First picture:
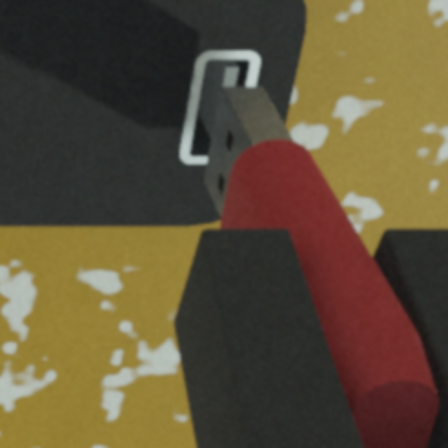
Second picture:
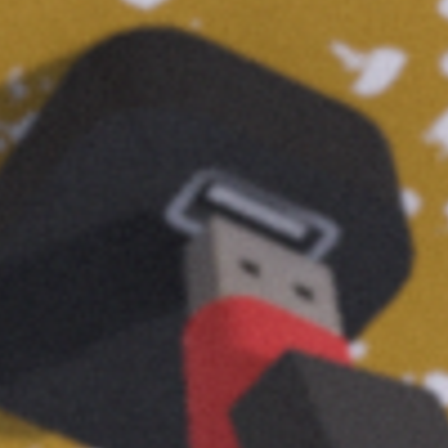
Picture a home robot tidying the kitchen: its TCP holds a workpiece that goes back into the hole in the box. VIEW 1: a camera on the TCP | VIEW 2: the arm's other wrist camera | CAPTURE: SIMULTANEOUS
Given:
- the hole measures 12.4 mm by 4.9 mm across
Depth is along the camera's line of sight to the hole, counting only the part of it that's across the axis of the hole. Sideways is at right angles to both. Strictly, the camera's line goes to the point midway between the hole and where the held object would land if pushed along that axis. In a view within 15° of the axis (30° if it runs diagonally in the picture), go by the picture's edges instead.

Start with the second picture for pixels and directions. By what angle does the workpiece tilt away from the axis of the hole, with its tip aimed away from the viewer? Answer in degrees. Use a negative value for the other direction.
0.0
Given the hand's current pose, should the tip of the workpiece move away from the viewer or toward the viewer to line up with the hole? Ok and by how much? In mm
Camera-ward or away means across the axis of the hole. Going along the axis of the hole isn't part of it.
0.0 mm
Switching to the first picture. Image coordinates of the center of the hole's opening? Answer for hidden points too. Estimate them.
[219, 108]
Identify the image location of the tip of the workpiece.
[232, 133]
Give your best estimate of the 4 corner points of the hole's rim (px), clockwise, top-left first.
[205, 59], [251, 59], [232, 156], [188, 156]
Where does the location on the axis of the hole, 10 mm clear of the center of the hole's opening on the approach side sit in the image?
[244, 156]
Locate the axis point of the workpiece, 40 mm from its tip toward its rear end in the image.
[359, 379]
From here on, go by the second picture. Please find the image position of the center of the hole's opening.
[252, 223]
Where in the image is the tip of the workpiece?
[256, 258]
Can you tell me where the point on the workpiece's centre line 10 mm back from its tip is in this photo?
[265, 329]
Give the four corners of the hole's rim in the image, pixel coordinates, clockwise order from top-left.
[208, 176], [328, 232], [295, 269], [177, 214]
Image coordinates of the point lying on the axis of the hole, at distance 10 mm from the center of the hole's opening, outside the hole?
[260, 290]
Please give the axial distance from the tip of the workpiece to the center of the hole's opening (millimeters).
5.4 mm
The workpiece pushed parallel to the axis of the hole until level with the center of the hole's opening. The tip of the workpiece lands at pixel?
[252, 223]
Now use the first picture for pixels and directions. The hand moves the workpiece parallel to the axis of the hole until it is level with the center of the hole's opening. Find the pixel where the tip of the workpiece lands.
[219, 108]
